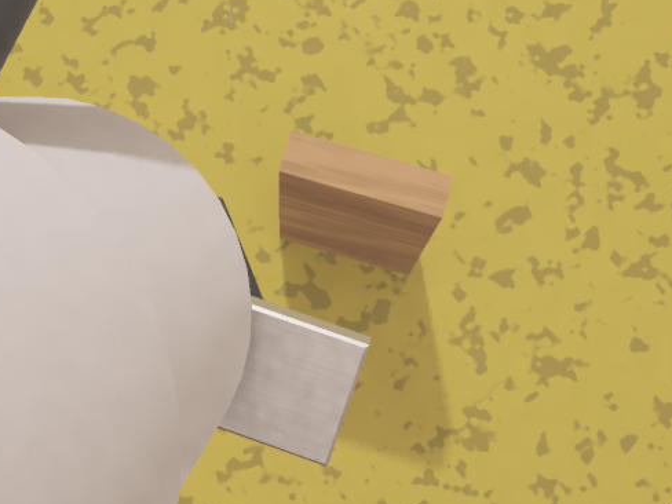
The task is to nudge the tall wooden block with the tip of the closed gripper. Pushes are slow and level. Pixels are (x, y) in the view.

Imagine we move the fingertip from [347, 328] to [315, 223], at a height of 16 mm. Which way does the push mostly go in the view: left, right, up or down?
up

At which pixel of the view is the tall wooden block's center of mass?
[356, 210]

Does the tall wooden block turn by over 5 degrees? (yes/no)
yes
